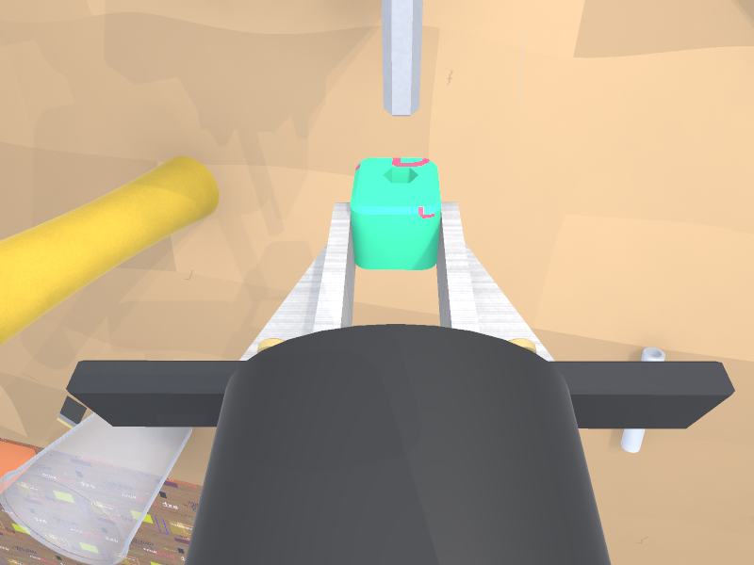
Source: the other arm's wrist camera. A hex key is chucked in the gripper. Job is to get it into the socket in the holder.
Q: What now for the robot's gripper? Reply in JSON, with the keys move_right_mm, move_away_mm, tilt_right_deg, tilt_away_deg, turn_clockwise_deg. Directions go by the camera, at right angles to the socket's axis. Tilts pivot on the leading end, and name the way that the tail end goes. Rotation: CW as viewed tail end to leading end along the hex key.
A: {"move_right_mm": 0.0, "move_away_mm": 0.0, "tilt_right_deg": 0, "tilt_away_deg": 0, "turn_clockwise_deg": 0}
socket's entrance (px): (400, 174)
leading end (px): (401, 110)
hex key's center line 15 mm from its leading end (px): (402, 29)
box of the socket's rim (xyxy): [383, 167, 417, 182]
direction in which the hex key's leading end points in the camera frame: [0.01, 0.74, 0.67]
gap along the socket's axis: 14.6 mm
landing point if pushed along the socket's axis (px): (400, 174)
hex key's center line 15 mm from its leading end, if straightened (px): (402, 29)
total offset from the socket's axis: 0.0 mm
